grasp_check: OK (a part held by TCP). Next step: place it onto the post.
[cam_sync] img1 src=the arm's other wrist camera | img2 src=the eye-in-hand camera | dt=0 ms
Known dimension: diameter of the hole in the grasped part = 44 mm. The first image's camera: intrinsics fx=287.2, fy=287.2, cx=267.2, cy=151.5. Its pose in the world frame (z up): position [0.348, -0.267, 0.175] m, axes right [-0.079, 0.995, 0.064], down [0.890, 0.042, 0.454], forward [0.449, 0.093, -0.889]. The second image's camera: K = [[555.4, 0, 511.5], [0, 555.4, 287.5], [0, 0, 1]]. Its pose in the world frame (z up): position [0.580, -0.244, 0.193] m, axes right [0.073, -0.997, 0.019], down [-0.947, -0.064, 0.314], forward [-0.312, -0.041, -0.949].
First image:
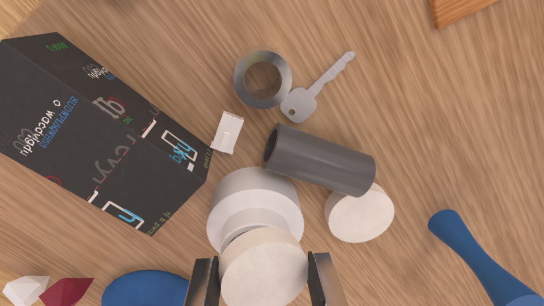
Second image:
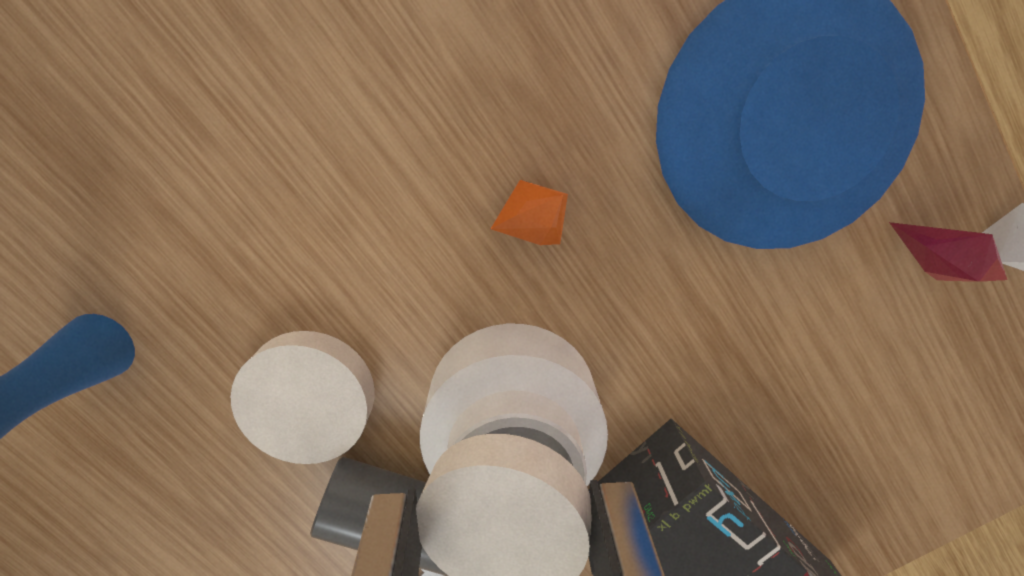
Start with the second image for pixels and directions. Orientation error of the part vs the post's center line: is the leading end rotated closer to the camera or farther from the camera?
Closer
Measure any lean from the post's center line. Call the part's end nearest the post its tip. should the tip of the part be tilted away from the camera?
yes
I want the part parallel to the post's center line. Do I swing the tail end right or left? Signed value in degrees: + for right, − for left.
12
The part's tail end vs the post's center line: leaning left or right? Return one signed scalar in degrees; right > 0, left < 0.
-12
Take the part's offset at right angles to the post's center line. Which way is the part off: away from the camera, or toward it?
away
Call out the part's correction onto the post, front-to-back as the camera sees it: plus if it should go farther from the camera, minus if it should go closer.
-1 mm
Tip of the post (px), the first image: (256, 252)
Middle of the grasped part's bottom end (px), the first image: (260, 262)
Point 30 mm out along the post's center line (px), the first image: (258, 300)
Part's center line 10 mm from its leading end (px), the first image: (265, 276)
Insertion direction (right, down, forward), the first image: [-0.06, -0.45, 0.89]
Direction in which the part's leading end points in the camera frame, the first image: [-0.27, -0.35, 0.90]
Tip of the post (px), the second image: (515, 478)
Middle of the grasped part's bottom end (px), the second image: (508, 500)
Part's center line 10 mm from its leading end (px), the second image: (501, 527)
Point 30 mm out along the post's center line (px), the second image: (518, 555)
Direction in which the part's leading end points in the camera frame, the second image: [0.19, -0.40, 0.90]
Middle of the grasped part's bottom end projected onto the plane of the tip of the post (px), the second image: (508, 481)
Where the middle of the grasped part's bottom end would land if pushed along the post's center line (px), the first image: (260, 251)
